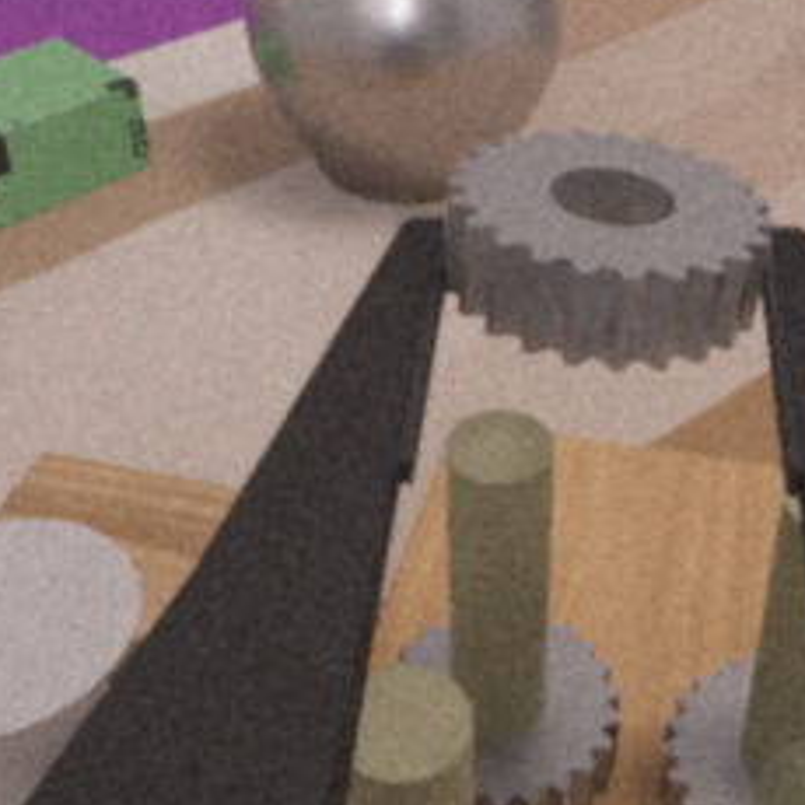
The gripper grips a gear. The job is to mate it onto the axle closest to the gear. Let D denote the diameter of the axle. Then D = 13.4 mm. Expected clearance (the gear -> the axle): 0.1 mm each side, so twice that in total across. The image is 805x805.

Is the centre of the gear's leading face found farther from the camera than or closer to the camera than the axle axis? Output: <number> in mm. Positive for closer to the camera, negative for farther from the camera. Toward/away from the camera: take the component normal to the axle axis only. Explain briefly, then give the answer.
Lower end at [599, 283], axle at [500, 445]
Gap along the axis ≈ 26.1 mm
Pushed straight on, it lands at [589, 459]
Its miss has a component of 11.6 px closer to the camera
Scale that way ≈ 5.58 px/mm
Offset = 11.6 / 5.58 = 2.1 mm
Final answer: 2.1
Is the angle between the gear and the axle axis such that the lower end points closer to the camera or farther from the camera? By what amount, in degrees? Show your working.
If it were straight, the gear would be seen about 55° from end-on
It's seen about 60° from end-on
Its top leans 60 - 55 = 5° farther from the camera, so its lower end points closer to the camera
Final answer: 5° closer
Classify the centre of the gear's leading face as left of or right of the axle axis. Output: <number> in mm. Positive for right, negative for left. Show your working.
Lower end at [599, 283], axle at [500, 445]
Gap along the axis ≈ 26.1 mm
Pushed straight on, it lands at [589, 459]
Its miss has a component of 89.9 px right
Scale that way ≈ 8.24 px/mm
Offset = 89.9 / 8.24 = 10.9 mm
Final answer: 10.9
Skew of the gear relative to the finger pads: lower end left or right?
Left
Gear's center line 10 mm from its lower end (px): [611, 202]
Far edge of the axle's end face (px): [502, 409]
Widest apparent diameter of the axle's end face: 110 px
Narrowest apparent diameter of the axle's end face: 73 px
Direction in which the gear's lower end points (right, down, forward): [-0.12, 0.86, 0.50]
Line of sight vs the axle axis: 48°
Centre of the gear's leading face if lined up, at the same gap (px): [501, 269]
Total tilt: 7°
